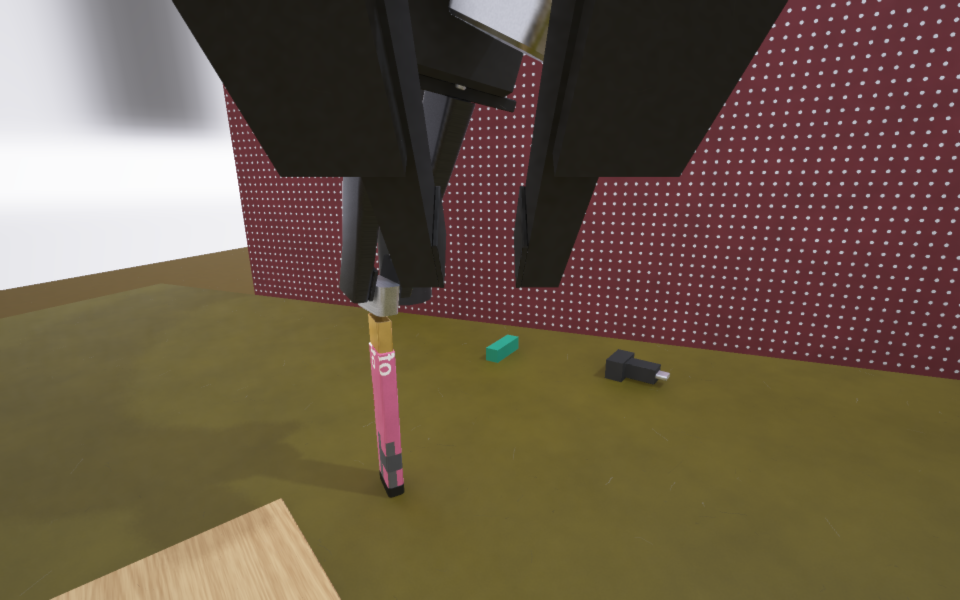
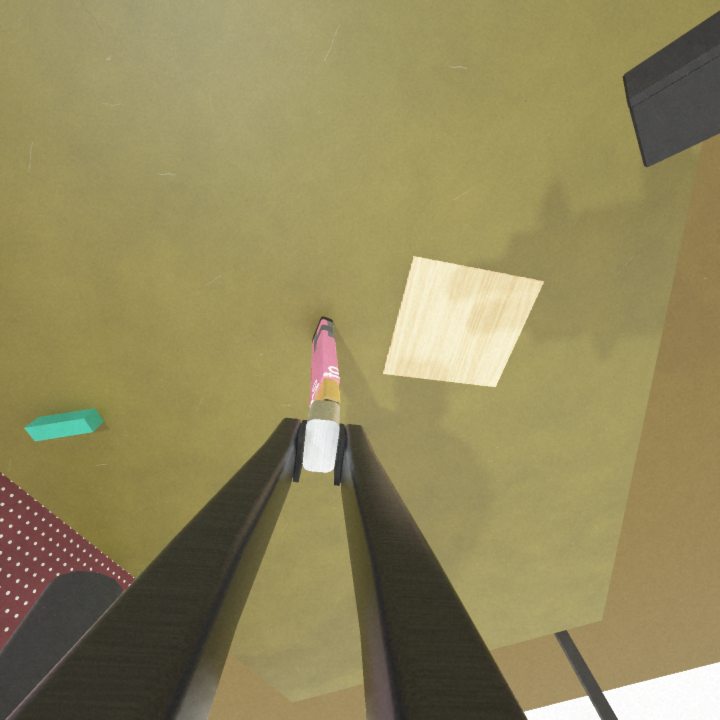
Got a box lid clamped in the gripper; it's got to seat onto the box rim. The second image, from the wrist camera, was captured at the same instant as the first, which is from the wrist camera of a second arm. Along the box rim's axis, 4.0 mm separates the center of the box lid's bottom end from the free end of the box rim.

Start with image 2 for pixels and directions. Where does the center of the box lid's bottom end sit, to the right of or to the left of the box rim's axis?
left
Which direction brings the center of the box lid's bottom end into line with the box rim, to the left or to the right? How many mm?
0.9 mm right
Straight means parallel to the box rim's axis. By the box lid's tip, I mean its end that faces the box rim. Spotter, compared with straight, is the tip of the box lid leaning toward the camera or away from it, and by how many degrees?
Away from the camera, 5.8°
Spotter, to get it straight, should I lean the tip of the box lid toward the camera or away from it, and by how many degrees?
Toward the camera, 5.8°
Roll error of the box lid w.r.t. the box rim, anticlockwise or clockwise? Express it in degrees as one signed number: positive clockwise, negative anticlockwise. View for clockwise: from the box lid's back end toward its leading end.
-15.4
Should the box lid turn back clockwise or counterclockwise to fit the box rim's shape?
clockwise
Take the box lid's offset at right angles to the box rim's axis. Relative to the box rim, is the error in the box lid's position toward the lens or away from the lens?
Away from the lens
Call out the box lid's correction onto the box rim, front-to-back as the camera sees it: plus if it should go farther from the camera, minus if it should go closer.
-2.3 mm
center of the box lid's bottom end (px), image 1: [377, 309]
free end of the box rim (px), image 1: [379, 317]
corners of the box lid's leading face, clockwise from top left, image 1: [355, 303], [376, 301], [400, 314], [378, 317]
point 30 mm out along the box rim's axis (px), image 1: [375, 263]
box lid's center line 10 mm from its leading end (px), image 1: [378, 291]
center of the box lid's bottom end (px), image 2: [323, 425]
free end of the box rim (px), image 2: [324, 415]
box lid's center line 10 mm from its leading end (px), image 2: [321, 438]
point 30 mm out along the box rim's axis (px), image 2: [326, 463]
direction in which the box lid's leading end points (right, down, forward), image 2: [-0.03, -0.38, 0.93]
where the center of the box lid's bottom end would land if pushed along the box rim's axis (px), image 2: [323, 419]
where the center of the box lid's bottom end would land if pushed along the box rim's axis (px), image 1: [378, 316]
